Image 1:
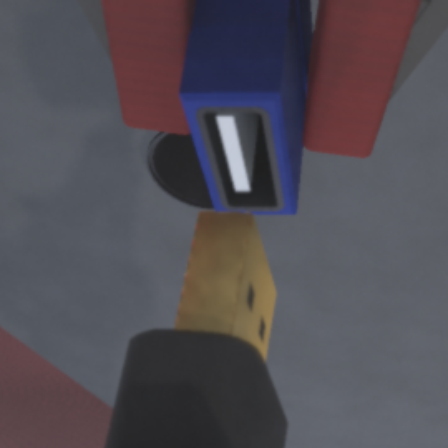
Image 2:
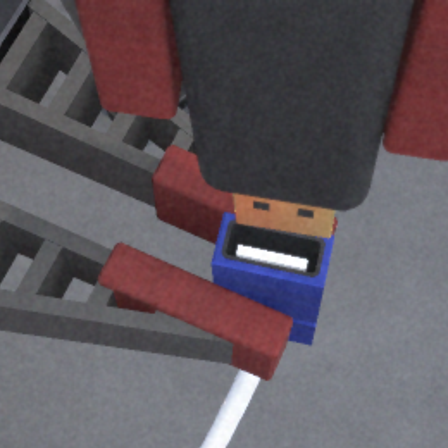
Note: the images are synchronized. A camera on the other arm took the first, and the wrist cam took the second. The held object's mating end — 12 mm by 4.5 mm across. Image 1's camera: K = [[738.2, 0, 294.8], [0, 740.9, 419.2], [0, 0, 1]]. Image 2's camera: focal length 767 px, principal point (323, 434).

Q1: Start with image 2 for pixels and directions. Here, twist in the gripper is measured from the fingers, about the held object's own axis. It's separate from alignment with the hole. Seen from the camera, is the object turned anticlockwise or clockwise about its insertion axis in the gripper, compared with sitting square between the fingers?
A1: Clockwise

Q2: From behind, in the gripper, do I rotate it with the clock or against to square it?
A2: against

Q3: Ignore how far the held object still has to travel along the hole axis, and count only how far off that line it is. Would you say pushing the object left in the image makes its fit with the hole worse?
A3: No

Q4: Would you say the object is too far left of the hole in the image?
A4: No

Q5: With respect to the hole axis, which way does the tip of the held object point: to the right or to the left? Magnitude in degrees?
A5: 1° right

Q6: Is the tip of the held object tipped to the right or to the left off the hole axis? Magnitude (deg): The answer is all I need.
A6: 1° right

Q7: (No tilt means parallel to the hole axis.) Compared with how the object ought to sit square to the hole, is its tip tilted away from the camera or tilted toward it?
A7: Away from the camera

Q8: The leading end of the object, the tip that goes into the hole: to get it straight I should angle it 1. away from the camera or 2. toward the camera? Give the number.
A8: 2

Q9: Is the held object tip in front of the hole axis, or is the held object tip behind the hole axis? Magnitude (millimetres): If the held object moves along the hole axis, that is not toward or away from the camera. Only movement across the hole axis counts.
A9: 0.3 mm behind

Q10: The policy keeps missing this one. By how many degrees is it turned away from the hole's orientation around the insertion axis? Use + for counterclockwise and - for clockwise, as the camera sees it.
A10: 2°

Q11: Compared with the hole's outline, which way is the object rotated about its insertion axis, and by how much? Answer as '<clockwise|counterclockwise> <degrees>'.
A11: counterclockwise 2
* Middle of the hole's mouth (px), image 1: (243, 163)
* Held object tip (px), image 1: (240, 253)
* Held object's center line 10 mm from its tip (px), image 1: (221, 359)
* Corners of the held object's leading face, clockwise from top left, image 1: (197, 208), (253, 210), (277, 292), (230, 289)
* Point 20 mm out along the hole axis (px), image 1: (216, 374)
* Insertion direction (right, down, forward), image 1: [0.08, -0.94, 0.34]
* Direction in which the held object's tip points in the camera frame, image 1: [0.13, -0.93, 0.35]
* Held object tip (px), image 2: (285, 215)
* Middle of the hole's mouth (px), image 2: (273, 248)
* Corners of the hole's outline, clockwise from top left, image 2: (233, 222), (321, 242), (314, 273), (225, 254)
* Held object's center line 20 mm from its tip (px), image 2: (288, 119)
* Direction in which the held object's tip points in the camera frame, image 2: [-0.06, 0.20, 0.98]
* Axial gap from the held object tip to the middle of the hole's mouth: 8.3 mm
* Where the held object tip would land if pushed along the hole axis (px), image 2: (283, 247)
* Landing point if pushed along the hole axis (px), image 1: (250, 172)

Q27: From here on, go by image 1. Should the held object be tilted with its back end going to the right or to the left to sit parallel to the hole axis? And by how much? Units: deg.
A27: 3° right

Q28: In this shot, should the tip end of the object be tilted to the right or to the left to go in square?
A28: It should be tilted to the left.

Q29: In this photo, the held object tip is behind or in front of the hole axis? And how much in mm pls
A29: 1.1 mm behind

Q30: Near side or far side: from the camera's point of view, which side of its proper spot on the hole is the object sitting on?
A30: Far side
